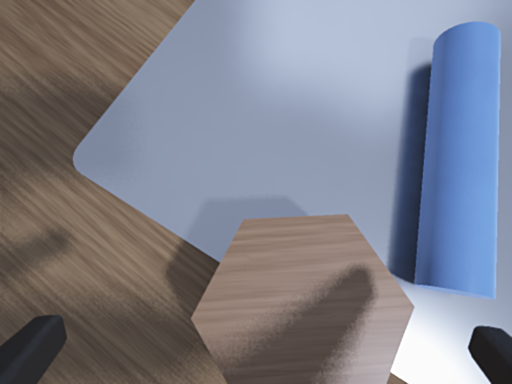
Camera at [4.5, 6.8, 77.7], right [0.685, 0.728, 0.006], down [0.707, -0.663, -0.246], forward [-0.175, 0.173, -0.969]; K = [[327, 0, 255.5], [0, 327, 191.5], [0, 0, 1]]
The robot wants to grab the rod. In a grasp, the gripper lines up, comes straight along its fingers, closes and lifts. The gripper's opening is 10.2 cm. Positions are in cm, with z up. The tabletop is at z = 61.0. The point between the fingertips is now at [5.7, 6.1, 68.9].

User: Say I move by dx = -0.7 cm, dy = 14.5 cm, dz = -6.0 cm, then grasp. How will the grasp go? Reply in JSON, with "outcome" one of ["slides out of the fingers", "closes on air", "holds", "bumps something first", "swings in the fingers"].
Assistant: {"outcome": "holds"}

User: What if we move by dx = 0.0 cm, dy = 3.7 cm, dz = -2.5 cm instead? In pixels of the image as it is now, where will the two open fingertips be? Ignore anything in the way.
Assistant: [194, 237] and [491, 244]
